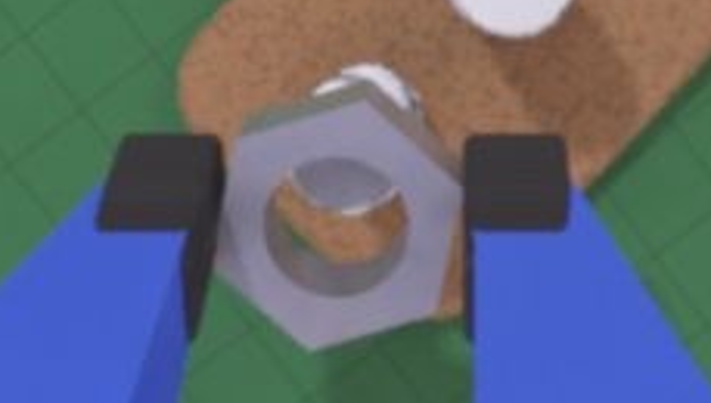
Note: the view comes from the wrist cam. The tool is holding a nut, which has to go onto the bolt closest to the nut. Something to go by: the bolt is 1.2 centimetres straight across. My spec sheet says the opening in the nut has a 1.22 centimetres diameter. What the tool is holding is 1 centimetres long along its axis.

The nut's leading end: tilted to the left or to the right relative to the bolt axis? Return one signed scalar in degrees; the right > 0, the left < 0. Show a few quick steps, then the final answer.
Leading end at (343, 196)
10 mm back along its center line: (336, 227)
If it were straight, that would be at (336, 210)
The difference has a component of 0.2 px to the right
At about 12.05 px/mm, that's 0.2 / 12.05 = 0.0 mm
Its rear end leans asin(0.0 / 10) = 0° that way
So: 0
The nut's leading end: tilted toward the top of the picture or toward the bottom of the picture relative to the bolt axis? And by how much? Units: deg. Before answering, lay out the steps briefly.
Leading end at (343, 196)
10 mm back along its center line: (336, 227)
If it were straight, that would be at (336, 210)
The difference has a component of 17.0 px toward the bottom of the picture
At about 11.93 px/mm, that's 17.0 / 11.93 = 1.4 mm
Its rear end leans asin(1.4 / 10) = 8° that way, so its leading end points toward the top of the picture
So: up, 8°
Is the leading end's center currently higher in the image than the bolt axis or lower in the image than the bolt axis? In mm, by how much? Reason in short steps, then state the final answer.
Leading end at (343, 196), bolt at (347, 150)
Gap along the axis ≈ 3.8 mm
Pushed straight on, it lands at (346, 191)
Its miss has a component of 40.9 px toward the bottom of the picture
Scale that way ≈ 11.0 px/mm
Offset = 40.9 / 11.0 = 3.7 mm
So: lower, 3.7 mm
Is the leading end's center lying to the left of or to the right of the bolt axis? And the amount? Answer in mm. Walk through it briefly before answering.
Leading end at (343, 196), bolt at (347, 150)
Gap along the axis ≈ 3.8 mm
Pushed straight on, it lands at (346, 191)
Its miss has a component of 0.7 px to the left
Scale that way ≈ 11.07 px/mm
Offset = 0.7 / 11.07 = 0.1 mm
So: left, 0.1 mm
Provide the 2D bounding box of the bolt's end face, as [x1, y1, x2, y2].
[283, 87, 410, 213]
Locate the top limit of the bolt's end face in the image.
(346, 87)
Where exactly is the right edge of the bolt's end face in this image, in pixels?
(410, 150)
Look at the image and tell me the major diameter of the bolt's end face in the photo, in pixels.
128 px
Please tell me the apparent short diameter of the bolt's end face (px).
125 px
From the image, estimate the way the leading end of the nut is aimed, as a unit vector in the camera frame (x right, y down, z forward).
[0.00, -0.25, 0.97]
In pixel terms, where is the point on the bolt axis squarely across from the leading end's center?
(344, 154)
